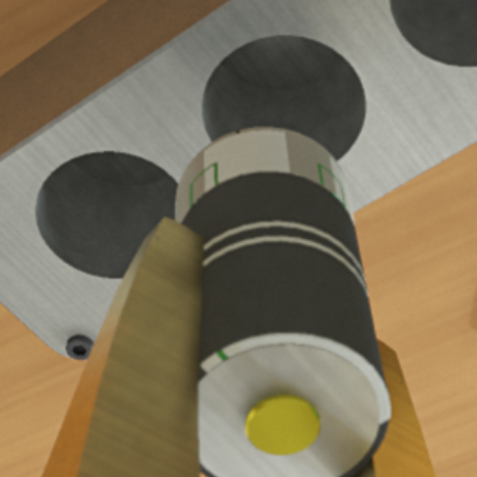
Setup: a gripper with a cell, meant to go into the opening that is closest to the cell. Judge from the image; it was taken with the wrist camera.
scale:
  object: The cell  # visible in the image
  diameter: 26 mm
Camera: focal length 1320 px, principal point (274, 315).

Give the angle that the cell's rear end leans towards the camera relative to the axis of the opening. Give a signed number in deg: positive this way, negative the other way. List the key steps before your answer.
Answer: If it were straight, the cell would be seen about 34° from end-on
It's seen about 32° from end-on
Its rear end leans 34 - 32 = 2° nearer to the camera, so its leading end points further from the camera
Final answer: 2
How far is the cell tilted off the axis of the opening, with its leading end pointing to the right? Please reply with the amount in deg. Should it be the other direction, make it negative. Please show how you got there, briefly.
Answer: Leading end at (262, 202)
50 mm back along its center line: (282, 421)
If it were straight, that would be at (265, 436)
The difference has a component of 17.7 px to the right
At about 8.32 px/mm, that's 17.7 / 8.32 = 2.1 mm
Its rear end leans asin(2.1 / 50) = 2° that way, so its leading end points to the left
Final answer: -2
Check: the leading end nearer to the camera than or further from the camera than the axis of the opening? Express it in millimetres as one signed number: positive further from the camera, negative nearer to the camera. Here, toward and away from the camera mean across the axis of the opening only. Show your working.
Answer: Leading end at (262, 202), opening at (284, 110)
Gap along the axis ≈ 23.6 mm
Pushed straight in, it lands at (261, 121)
Its miss has a component of 10.8 px further from the camera
Scale that way ≈ 5.33 px/mm
Offset = 10.8 / 5.33 = 2.0 mm
Final answer: 2.0
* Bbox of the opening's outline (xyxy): [201, 35, 366, 179]
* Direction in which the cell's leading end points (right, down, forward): [-0.06, -0.59, 0.80]
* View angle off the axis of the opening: 30 degrees
